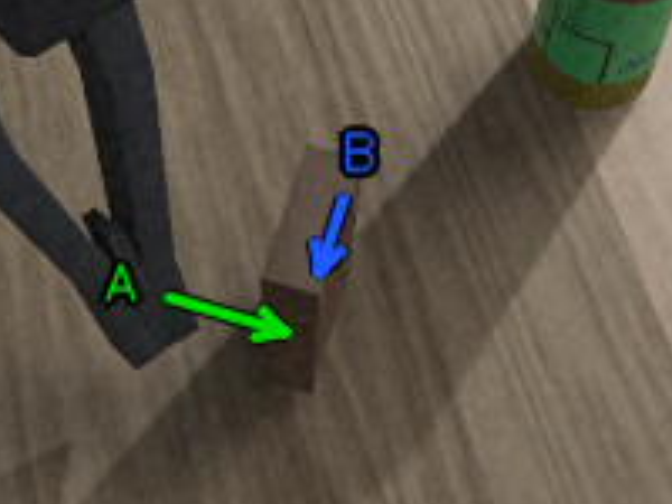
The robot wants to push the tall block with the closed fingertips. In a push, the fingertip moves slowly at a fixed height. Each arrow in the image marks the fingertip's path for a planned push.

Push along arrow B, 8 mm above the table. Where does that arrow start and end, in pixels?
From [343, 198] to [319, 272]

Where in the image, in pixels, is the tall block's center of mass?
[309, 274]

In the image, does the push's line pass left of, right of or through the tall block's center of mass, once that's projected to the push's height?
Through it

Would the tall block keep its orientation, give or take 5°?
Yes
